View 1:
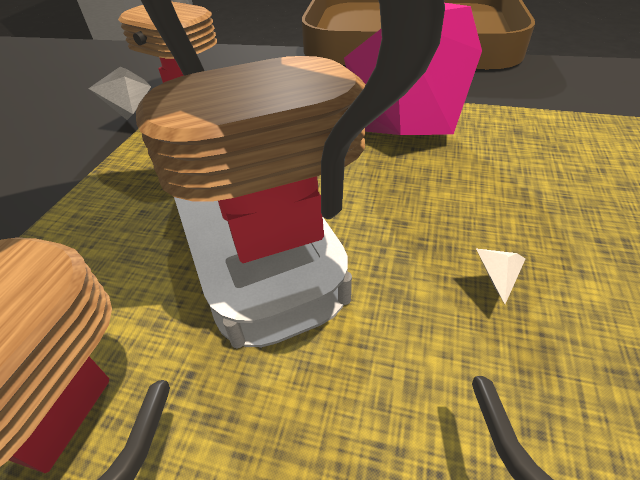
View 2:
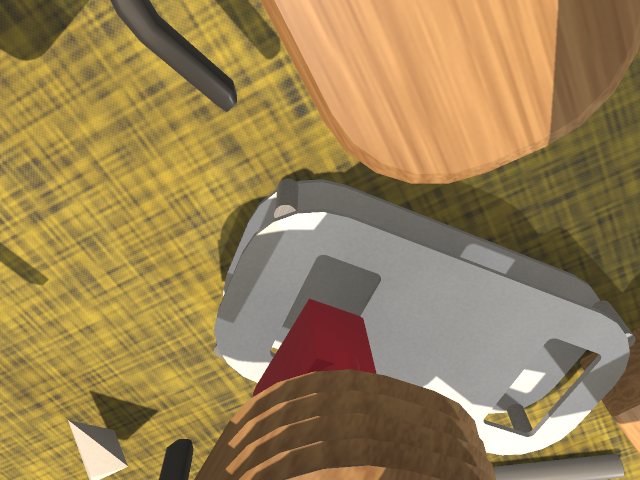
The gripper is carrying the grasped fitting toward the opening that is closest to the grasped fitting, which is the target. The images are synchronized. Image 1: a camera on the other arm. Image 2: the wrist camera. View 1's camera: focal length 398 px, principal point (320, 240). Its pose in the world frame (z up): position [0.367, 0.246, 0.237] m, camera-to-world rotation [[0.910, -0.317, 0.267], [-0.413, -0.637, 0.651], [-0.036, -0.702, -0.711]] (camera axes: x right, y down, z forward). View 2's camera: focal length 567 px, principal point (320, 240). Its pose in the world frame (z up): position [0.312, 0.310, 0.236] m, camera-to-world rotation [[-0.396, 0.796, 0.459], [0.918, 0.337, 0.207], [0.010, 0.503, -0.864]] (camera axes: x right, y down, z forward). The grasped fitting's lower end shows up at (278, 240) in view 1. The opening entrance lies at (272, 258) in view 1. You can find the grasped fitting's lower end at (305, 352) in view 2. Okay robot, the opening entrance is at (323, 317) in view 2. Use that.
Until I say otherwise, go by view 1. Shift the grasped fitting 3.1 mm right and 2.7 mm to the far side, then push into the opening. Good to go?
Not yet. That move goes the wrong way. Tilt the grasped fitting's rear end 5° to the near side, pivoting on its tip. Turn it 4° counterclockwise, as seen from its rear end. Shift the grasped fitting 3.1 mm left and 2.7 mm to the far side. Then push it straight in.

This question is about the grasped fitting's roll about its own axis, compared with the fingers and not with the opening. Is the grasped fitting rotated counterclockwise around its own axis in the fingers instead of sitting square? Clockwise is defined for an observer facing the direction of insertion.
No
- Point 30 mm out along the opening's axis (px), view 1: (261, 194)
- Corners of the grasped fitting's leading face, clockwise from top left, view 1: (235, 241), (310, 219), (322, 239), (242, 263)
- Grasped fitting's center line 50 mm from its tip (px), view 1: (251, 96)
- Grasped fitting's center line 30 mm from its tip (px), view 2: (317, 471)
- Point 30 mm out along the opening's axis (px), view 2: (325, 414)
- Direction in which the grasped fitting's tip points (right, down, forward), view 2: [-0.09, -0.53, 0.84]
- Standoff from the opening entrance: 11.4 mm
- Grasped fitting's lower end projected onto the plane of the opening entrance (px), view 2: (306, 320)
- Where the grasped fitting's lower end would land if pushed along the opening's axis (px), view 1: (281, 262)
